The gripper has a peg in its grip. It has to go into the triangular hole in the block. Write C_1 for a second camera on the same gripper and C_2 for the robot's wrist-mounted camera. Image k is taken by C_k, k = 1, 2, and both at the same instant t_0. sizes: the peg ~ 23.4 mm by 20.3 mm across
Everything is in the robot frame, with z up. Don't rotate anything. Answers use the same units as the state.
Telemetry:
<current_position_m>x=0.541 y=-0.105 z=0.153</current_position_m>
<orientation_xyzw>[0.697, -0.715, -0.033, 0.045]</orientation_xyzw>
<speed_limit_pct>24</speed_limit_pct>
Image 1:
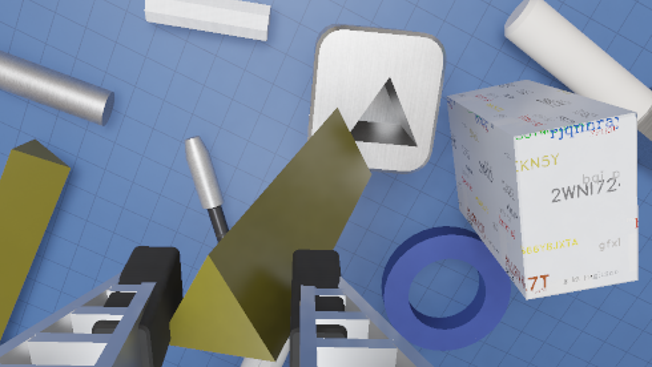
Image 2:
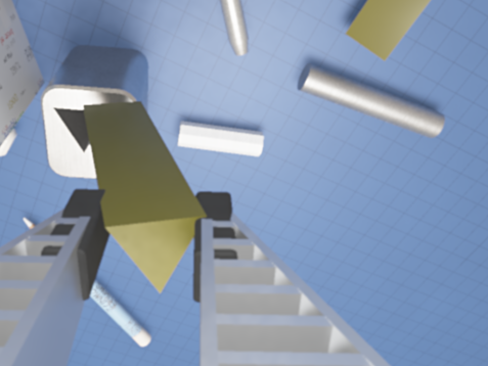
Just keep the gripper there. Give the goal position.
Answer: x=0.541 y=-0.105 z=0.153
